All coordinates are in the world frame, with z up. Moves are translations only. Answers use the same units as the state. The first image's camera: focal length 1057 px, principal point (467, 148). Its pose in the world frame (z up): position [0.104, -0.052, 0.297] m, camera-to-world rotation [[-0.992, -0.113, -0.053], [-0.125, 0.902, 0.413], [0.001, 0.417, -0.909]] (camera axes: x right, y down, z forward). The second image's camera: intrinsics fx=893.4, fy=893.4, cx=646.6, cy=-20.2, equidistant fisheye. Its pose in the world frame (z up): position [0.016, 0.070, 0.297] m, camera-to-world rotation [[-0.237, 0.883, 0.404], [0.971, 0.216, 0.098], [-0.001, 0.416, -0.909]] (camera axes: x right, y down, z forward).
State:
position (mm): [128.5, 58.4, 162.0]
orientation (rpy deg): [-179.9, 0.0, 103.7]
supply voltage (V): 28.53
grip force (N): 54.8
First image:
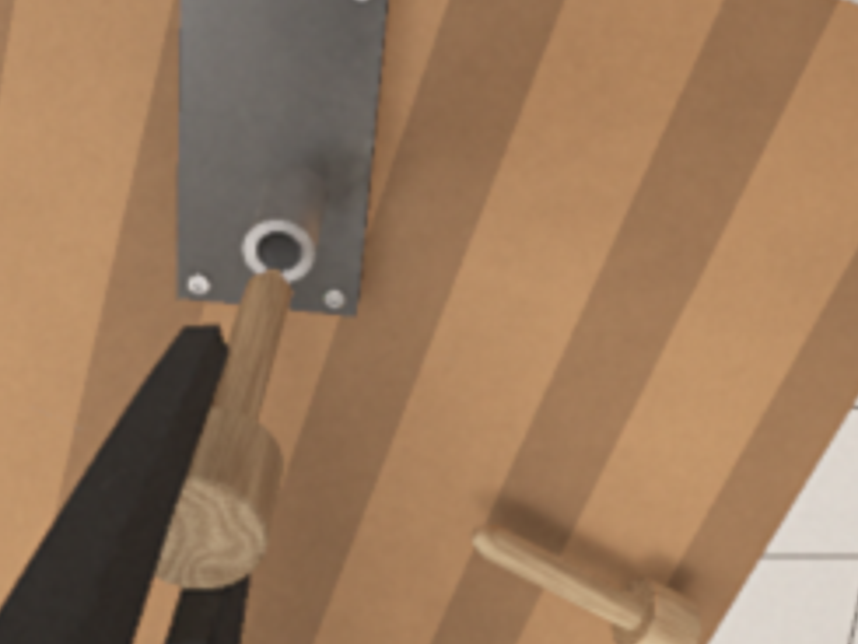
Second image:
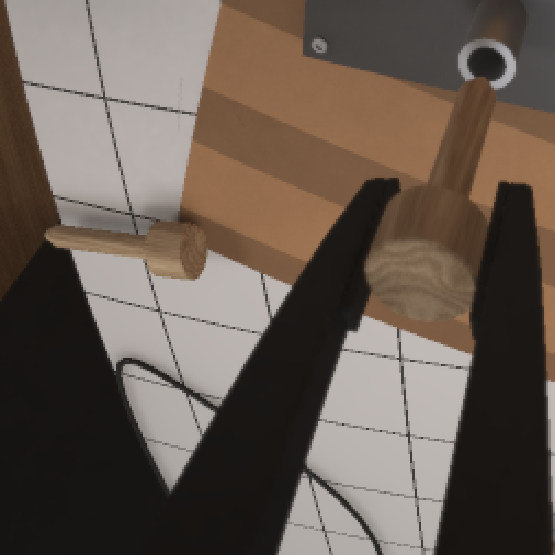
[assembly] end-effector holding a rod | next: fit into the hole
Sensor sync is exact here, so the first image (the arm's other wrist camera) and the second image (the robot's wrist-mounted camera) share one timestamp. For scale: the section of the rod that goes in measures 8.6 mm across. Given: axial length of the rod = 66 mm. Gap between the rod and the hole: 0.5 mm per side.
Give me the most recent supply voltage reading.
28.53 V
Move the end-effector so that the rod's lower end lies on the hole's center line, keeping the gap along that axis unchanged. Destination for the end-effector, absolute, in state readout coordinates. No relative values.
[128.9, 58.2, 162.0]
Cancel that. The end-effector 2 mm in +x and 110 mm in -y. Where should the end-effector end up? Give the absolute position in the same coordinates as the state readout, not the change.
[130.5, -51.6, 162.0]
